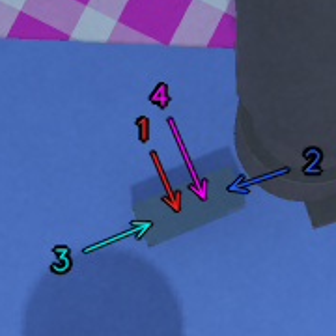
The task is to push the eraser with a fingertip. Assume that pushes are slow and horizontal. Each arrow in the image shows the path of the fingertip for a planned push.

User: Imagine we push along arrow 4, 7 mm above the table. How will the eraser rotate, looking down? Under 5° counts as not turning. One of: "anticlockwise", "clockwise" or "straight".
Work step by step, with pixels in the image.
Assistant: The push goes from [170, 119] to [203, 197].
In the image, it goes mostly down.
The center of mass is at [188, 206].
The push's line passes right of the center of mass.
Pushing down, right of the center of mass, turns it clockwise.
Answer: clockwise
